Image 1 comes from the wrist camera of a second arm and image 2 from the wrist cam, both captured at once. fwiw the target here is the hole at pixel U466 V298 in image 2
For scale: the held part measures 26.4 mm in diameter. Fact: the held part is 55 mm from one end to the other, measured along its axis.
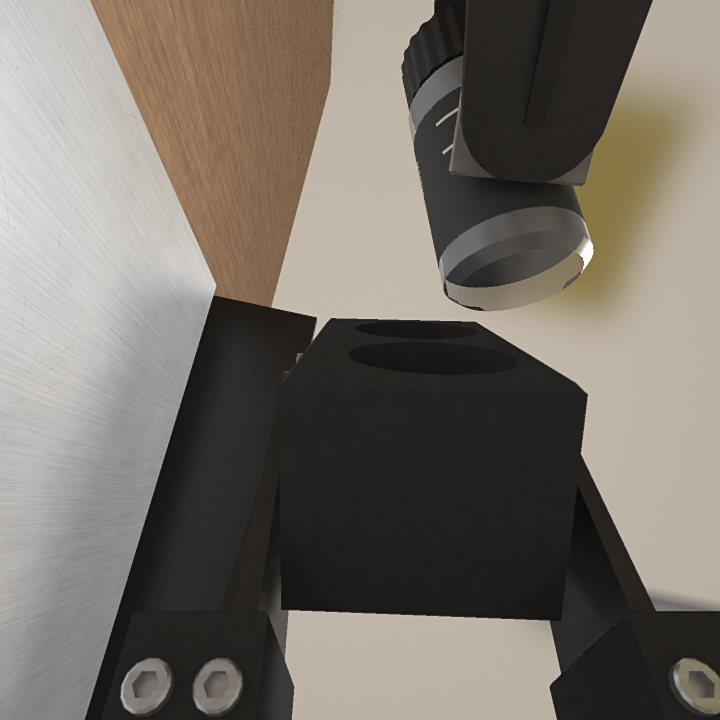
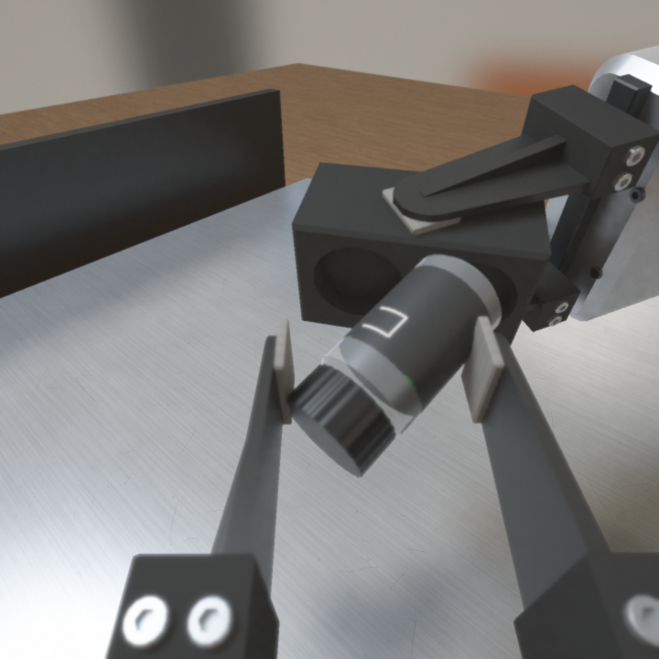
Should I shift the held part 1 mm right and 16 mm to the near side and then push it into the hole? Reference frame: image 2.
Not yet. That move goes the wrong way. Tilt the held part's back end 32° right and 5° to the near side, pivoting on its leading end. Move the held part 1 mm right and 16 mm to the far side. Then slide it straight in.
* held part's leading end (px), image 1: (518, 283)
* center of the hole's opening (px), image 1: (431, 355)
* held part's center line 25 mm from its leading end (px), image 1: (488, 171)
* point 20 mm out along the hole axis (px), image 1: (437, 240)
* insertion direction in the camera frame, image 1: [-0.02, 0.98, 0.20]
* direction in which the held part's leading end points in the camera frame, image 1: [0.13, 0.93, -0.33]
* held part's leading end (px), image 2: (461, 290)
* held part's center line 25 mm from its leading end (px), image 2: (403, 351)
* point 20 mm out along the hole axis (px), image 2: (463, 347)
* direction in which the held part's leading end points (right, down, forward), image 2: [0.68, -0.65, 0.32]
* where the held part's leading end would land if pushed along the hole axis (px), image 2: (463, 259)
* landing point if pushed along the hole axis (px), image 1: (512, 353)
